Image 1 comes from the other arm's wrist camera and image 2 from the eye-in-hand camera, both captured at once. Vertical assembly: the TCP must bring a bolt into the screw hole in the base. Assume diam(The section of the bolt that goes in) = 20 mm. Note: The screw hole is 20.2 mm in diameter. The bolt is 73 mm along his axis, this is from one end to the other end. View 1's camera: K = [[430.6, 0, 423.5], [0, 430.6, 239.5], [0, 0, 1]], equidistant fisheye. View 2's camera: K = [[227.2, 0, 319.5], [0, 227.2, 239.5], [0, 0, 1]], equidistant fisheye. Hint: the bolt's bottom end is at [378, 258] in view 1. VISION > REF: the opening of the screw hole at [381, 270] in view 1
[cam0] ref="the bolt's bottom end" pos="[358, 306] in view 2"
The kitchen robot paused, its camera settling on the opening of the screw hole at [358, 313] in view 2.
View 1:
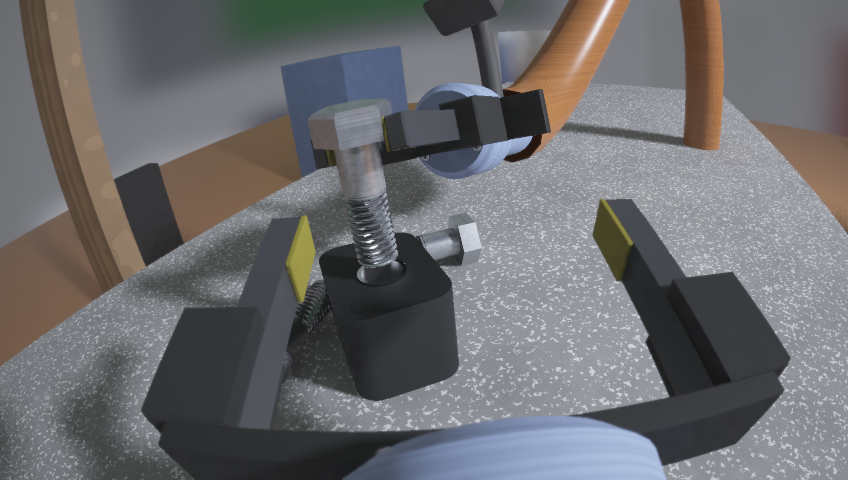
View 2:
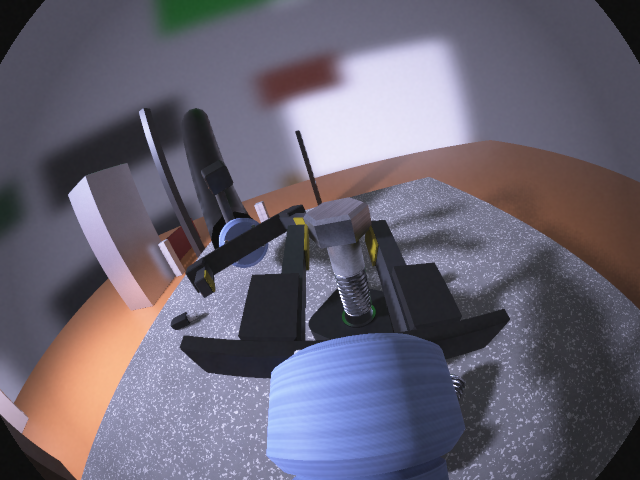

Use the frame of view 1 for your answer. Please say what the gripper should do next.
Shift the bolt 0.6 mm right and 0.6 mm to the near side. Then guide it straight in.

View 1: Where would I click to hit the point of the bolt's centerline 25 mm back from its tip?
[368, 210]

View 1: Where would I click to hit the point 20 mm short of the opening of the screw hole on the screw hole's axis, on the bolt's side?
[374, 233]

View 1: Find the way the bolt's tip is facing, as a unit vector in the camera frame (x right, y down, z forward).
[0.13, 0.89, 0.45]

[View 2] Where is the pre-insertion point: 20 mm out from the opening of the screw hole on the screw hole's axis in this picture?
[353, 293]

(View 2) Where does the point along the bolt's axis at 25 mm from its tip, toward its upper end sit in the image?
[351, 279]

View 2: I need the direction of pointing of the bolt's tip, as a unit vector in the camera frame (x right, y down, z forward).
[0.26, 0.87, 0.43]

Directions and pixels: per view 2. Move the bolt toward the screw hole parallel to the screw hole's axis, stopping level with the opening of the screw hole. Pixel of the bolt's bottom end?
[359, 313]

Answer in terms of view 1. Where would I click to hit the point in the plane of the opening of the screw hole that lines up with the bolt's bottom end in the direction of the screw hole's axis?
[380, 270]
